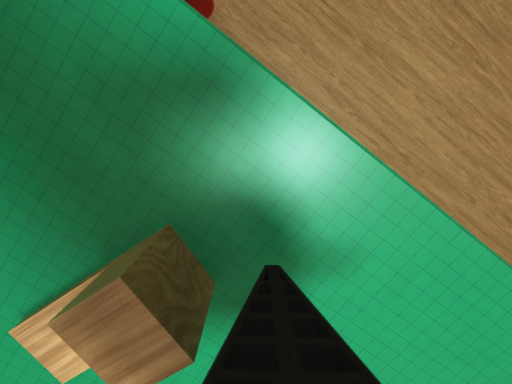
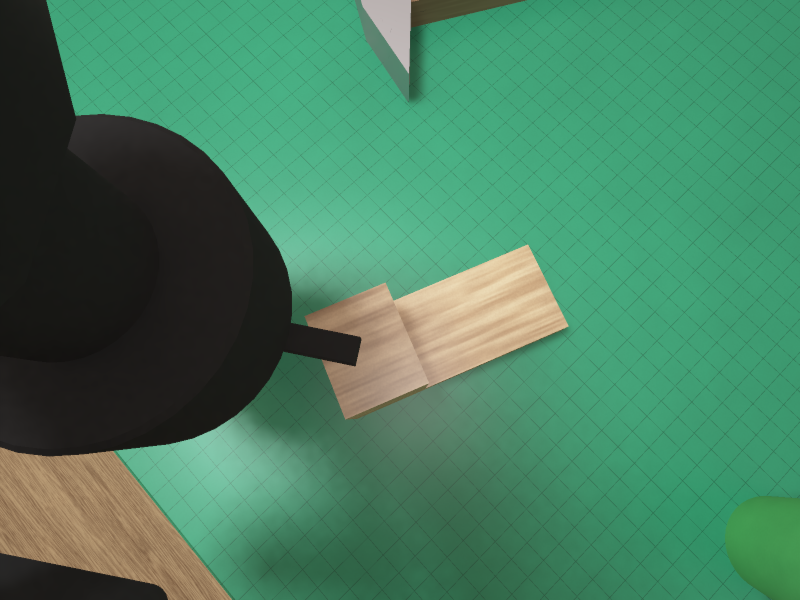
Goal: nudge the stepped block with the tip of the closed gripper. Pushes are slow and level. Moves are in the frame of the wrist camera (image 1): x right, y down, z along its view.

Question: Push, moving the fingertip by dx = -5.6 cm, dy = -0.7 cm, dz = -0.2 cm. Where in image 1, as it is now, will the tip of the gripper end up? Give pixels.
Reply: [162, 262]

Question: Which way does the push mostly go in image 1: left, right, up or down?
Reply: left

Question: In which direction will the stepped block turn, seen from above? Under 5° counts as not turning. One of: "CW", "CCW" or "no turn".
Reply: CCW

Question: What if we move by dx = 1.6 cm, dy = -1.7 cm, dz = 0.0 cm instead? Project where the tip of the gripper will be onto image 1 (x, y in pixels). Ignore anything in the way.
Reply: [303, 243]

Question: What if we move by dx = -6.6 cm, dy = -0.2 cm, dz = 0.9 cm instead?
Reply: [152, 267]
